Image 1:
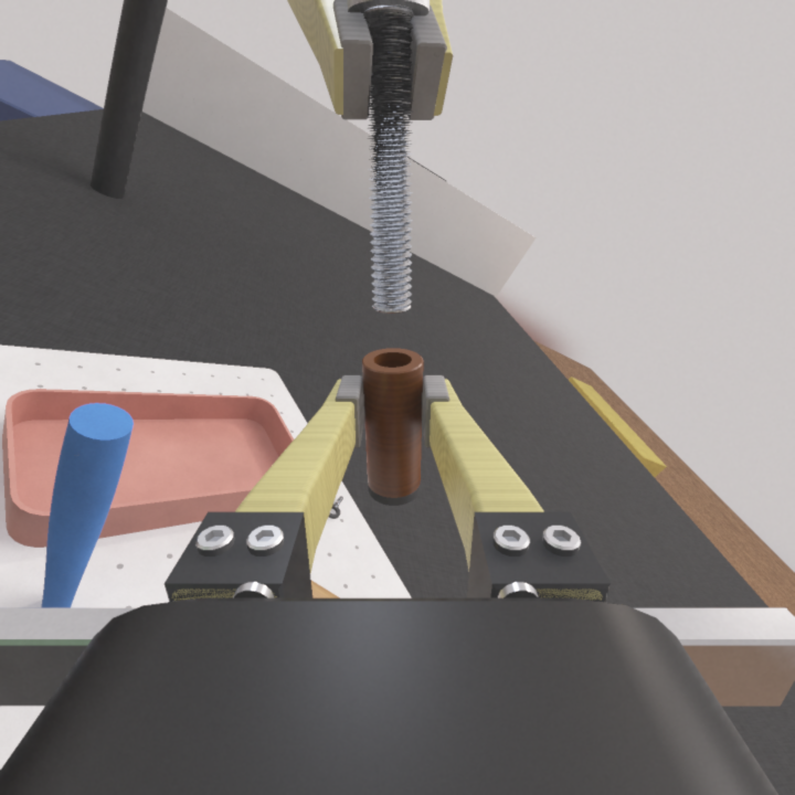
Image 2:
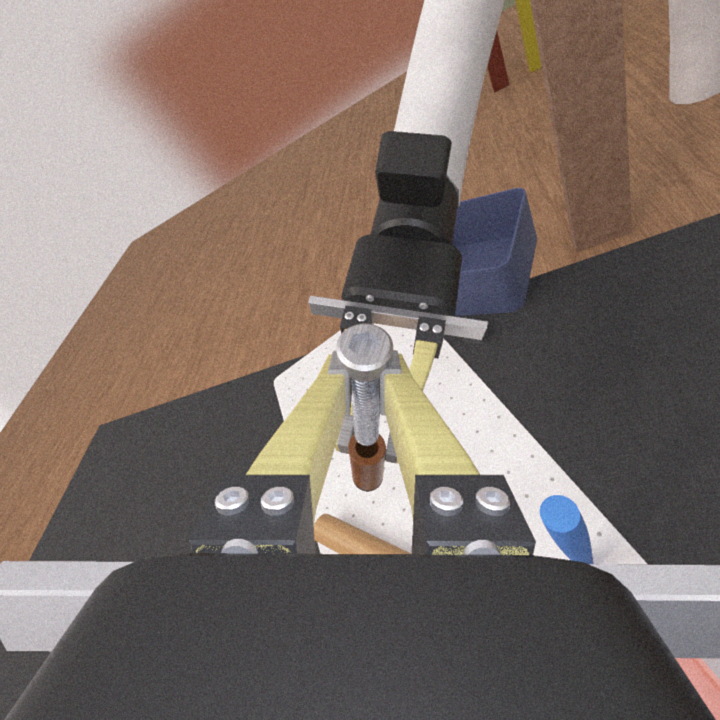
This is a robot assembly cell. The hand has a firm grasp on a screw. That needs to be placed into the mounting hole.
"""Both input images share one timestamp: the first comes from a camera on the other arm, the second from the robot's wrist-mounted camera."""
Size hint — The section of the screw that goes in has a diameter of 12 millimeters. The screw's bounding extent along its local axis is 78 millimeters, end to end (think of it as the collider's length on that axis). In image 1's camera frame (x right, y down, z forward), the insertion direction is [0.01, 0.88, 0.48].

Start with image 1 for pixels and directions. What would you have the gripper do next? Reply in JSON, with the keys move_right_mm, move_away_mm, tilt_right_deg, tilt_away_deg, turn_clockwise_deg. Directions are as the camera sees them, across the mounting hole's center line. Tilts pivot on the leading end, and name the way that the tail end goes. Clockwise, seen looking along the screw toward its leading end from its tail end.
{"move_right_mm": 0.0, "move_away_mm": 0.0, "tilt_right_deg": 0, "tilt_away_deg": 0, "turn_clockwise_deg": 0}
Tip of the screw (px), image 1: (392, 307)
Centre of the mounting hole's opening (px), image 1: (392, 359)
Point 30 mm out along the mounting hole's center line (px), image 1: (391, 265)
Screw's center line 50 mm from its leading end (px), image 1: (389, 113)
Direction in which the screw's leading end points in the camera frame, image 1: [0.01, 0.88, 0.48]
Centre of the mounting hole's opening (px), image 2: (367, 446)
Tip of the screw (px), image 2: (366, 434)
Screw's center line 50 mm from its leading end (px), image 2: (365, 385)
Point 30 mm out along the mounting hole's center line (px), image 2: (366, 424)
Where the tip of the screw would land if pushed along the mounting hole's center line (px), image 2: (367, 446)
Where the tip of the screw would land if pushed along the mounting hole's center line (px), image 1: (392, 359)
